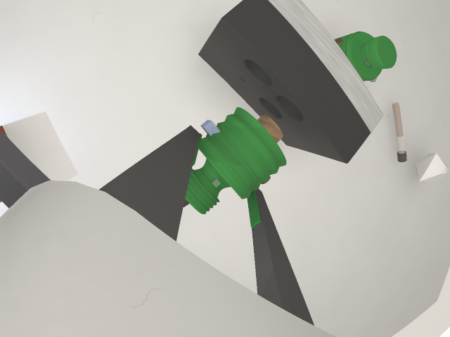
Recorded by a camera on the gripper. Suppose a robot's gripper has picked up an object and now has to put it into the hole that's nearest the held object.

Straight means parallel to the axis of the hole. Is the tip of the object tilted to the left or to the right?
The tip is tilted to the right.
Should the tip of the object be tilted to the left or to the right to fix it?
The tip should be tilted to the left.
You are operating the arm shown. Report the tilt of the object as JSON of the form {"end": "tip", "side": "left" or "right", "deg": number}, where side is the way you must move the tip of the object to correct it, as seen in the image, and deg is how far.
{"end": "tip", "side": "left", "deg": 7}
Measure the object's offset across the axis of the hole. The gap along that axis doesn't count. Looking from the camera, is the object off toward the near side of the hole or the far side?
Far side
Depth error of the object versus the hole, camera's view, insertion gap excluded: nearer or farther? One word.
farther
